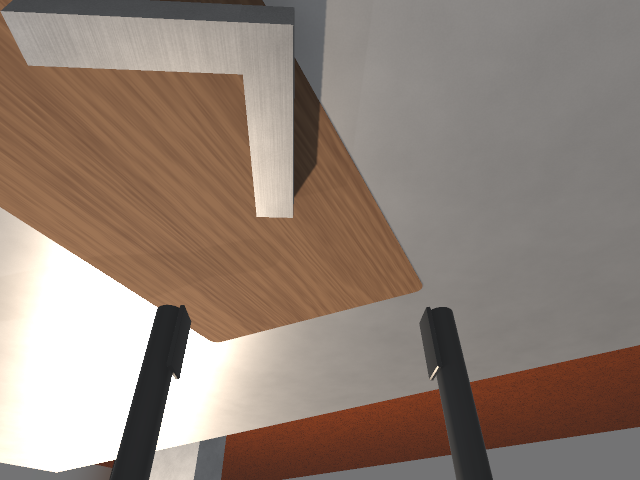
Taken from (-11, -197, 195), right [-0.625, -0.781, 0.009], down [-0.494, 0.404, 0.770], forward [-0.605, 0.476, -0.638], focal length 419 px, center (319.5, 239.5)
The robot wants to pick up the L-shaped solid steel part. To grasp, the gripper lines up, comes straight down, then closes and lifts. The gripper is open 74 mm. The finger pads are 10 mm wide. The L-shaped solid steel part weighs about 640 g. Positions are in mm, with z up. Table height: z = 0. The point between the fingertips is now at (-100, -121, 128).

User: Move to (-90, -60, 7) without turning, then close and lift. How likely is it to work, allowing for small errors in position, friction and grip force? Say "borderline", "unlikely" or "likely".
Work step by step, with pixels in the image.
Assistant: Open fingertips: (146, 148) and (280, 151)
Their height above the table: 7 mm
Way in: a finger hits the L-shaped solid steel part at (280, 155).
Answer: unlikely

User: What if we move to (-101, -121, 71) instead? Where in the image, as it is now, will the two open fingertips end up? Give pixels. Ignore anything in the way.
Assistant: (218, 189) and (400, 192)

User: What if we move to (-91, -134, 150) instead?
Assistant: (174, 359) and (464, 360)

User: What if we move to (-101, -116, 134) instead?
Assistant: (177, 335) and (413, 337)

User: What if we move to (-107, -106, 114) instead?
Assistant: (184, 298) and (387, 300)
